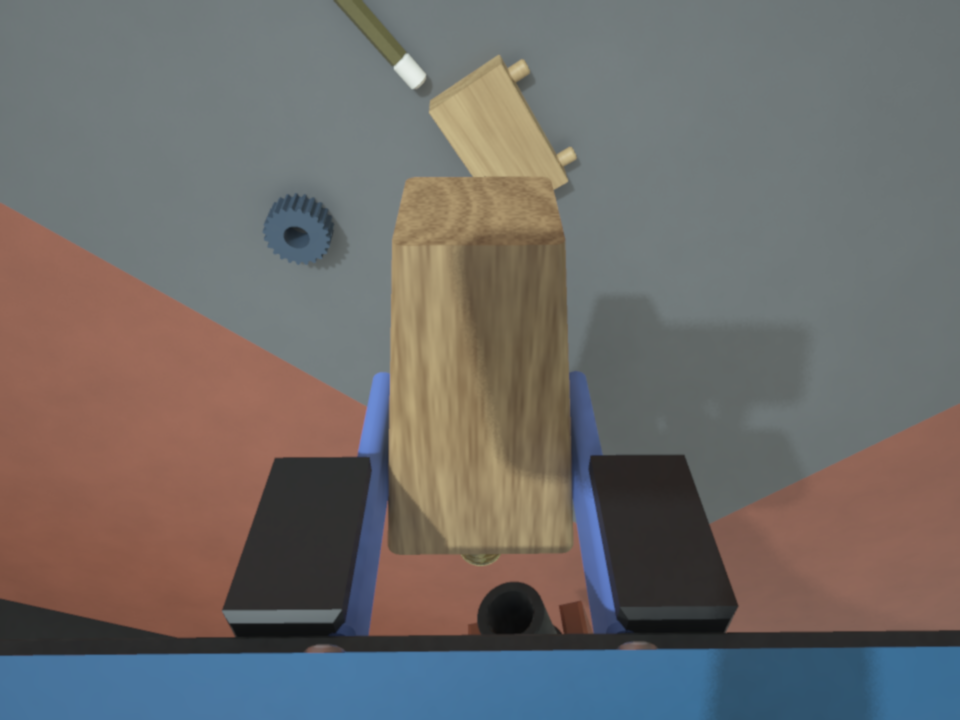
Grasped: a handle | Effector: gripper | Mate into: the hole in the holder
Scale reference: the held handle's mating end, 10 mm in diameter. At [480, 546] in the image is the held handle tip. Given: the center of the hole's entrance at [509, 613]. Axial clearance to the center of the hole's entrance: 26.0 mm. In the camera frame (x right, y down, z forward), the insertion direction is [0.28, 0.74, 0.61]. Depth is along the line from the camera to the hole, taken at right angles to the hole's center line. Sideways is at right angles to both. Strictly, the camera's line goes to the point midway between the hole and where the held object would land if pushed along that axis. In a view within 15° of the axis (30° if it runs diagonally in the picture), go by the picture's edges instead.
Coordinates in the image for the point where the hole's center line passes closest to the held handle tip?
[479, 553]

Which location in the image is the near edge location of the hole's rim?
[520, 633]

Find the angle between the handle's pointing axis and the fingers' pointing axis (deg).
90.0°

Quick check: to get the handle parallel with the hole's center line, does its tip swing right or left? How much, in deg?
Right, 15.1°

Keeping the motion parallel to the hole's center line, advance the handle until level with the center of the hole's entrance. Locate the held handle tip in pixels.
[510, 606]

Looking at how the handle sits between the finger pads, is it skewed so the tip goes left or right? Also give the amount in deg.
0.0°

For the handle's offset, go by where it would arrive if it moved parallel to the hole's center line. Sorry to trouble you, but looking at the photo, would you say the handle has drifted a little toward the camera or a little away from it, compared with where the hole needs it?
away

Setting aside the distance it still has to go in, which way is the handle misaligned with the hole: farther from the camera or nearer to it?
Farther

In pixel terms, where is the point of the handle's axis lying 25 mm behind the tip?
[480, 468]

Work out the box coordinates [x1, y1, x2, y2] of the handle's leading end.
[458, 528, 502, 566]

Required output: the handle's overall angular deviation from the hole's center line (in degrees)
16.0°
